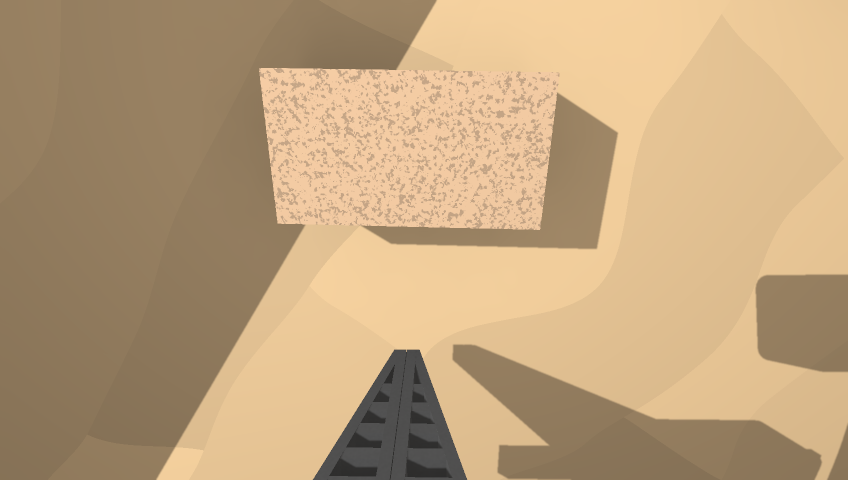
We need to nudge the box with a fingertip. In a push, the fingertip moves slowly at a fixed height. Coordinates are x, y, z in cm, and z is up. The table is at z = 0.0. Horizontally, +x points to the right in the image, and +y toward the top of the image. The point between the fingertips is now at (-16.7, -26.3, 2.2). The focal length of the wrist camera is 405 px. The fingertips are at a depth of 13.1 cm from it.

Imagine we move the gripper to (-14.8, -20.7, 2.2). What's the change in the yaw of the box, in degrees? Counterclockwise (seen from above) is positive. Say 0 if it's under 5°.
16

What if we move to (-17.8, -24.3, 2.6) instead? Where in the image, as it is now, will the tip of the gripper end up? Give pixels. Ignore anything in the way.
(367, 309)

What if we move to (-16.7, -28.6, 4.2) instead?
(403, 467)
